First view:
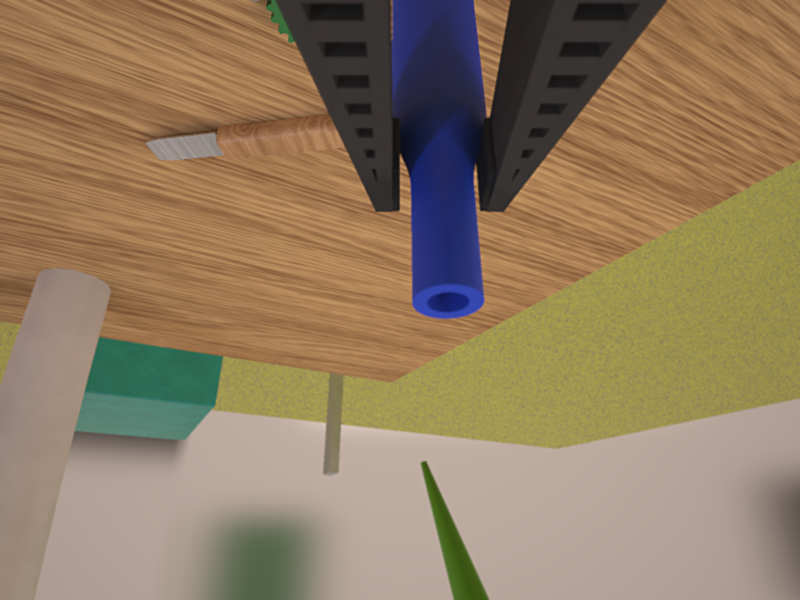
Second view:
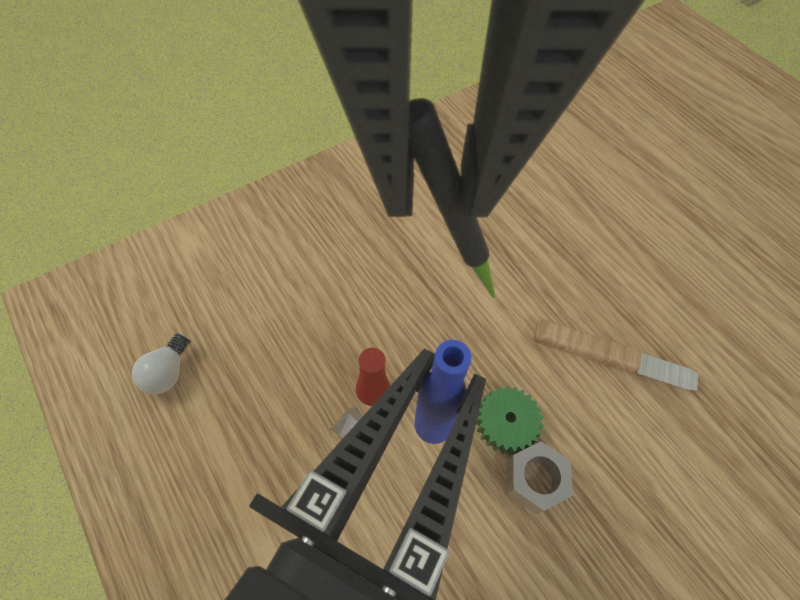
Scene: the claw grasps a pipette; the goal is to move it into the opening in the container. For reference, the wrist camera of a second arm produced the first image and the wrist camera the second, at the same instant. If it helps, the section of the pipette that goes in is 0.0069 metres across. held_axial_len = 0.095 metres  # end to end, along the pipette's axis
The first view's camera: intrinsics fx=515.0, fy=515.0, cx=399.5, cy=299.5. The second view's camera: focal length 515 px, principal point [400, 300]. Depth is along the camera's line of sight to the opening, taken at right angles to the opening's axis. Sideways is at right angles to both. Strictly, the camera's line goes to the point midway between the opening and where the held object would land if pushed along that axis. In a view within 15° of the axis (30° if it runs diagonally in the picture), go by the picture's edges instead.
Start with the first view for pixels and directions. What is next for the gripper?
Swing the pipette's tail end 18 degrees left and 9 degrees farther from the camera, pivoting on its tip. Shift the pipette 6 mm right and 17 mm closer to the camera. Then slide it straight in.
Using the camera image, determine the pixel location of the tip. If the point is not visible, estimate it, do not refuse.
[423, 462]
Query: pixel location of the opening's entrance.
[448, 302]
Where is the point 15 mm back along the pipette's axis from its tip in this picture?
[448, 534]
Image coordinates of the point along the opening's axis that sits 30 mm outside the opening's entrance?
[455, 449]
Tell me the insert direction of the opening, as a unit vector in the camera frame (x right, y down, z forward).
[0.00, -0.88, 0.48]
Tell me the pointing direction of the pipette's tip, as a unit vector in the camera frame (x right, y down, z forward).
[-0.30, -0.75, 0.60]
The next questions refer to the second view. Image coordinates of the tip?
[493, 296]
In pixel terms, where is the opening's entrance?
[453, 356]
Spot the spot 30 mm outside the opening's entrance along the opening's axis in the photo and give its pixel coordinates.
[461, 327]
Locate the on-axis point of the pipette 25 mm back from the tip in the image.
[480, 264]
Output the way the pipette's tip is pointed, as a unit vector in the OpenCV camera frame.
[0.33, 0.41, 0.85]
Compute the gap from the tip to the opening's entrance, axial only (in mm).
29
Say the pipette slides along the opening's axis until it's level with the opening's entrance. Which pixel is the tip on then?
[482, 327]
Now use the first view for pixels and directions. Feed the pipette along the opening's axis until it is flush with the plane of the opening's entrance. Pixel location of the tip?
[420, 337]
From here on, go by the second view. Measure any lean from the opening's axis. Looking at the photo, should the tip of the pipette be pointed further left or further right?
It should be pointed further left.
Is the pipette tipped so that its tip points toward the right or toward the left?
Its tip points toward the right.
